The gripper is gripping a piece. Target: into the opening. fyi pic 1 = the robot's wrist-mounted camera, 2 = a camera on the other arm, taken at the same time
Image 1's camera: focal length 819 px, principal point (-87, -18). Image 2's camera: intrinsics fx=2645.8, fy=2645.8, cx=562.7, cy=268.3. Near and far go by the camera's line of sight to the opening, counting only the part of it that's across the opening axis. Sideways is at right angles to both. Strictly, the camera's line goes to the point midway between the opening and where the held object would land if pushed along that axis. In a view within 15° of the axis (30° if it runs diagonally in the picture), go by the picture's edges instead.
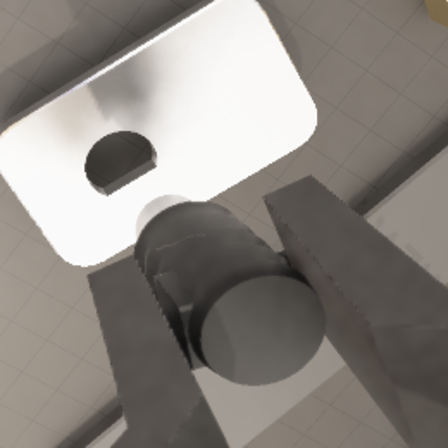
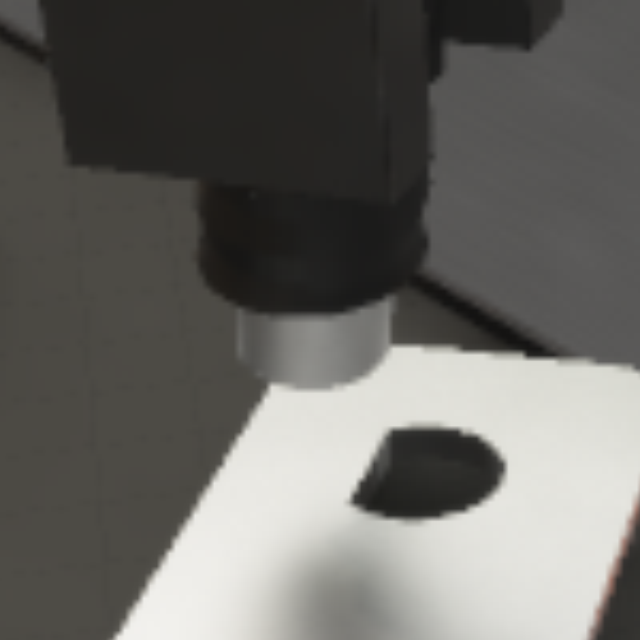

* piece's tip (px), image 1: (167, 226)
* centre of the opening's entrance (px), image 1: (121, 164)
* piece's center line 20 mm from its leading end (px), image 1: (220, 283)
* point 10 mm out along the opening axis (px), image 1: (138, 192)
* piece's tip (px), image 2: (312, 344)
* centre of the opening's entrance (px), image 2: (419, 471)
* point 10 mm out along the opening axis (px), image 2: (413, 362)
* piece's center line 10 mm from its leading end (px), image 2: (313, 237)
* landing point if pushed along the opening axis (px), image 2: (322, 469)
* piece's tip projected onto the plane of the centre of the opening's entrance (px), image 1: (146, 192)

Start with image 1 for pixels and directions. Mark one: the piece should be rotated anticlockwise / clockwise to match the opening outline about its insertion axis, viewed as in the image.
anticlockwise

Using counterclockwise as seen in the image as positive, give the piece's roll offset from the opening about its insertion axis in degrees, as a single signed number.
-19

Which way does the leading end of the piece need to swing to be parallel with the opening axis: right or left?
right

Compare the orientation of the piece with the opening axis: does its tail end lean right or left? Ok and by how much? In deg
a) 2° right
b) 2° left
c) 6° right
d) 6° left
c

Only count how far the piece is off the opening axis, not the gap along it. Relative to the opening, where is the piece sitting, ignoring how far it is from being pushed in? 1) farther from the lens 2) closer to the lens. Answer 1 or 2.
1

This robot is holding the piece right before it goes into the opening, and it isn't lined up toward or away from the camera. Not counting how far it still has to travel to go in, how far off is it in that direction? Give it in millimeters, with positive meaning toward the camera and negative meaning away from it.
-7.6 mm

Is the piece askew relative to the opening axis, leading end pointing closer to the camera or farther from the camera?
farther

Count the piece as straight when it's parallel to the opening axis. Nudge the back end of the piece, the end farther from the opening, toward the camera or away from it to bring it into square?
Away from it

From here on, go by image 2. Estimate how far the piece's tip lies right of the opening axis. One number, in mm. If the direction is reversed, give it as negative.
-7.6

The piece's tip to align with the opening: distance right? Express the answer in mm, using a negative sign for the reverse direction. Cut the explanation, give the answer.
+7.6
